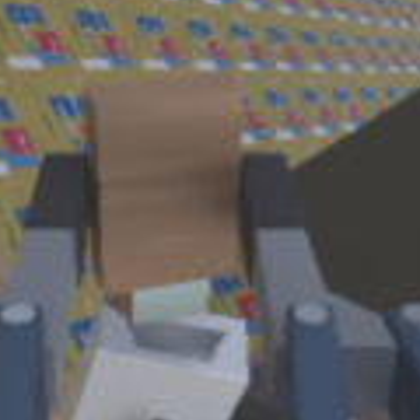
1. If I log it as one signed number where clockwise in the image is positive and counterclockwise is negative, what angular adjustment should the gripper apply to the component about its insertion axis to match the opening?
16.4°
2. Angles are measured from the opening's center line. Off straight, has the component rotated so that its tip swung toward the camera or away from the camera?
Toward the camera
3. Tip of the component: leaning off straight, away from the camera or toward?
Toward
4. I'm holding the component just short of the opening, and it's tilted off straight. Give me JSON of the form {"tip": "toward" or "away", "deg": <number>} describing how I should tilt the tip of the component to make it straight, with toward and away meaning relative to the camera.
{"tip": "away", "deg": 8.3}
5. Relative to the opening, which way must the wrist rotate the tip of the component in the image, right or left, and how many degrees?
Left, 17.6 degrees
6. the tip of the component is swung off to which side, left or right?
right
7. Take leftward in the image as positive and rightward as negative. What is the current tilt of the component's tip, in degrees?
-17.6°
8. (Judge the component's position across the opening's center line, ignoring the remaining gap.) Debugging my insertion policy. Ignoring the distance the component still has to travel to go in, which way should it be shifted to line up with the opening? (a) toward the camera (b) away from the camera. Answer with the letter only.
b
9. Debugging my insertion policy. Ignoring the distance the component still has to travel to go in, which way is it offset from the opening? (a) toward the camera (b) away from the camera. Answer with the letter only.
a
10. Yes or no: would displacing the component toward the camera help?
No
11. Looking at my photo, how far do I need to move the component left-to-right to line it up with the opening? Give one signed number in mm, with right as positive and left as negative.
+4 mm
